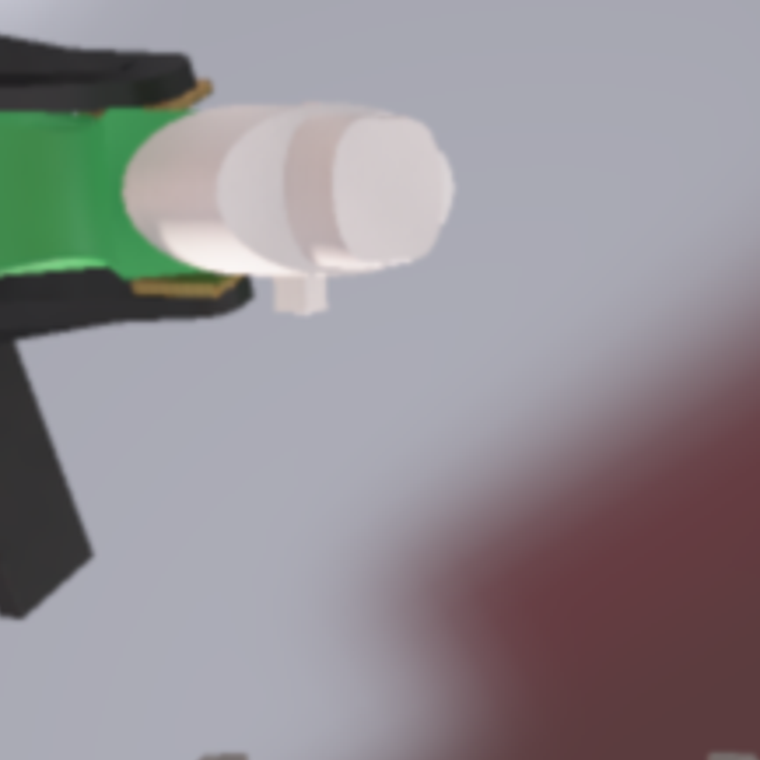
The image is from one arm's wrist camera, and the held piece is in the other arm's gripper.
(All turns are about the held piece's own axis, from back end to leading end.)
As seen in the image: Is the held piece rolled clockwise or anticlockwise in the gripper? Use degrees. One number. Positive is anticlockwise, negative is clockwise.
-20
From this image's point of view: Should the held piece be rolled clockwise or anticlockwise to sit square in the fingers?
anticlockwise
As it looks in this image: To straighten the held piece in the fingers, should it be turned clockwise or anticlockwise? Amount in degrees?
anticlockwise, 20°
